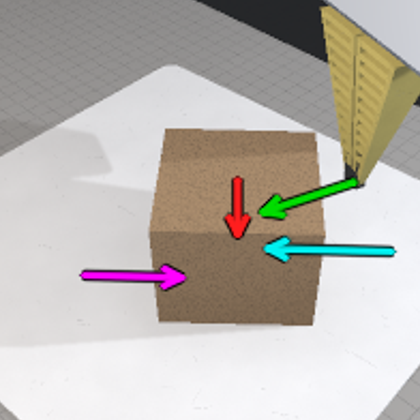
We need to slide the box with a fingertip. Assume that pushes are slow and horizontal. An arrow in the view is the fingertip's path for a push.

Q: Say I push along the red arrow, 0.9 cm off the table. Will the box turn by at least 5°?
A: No.
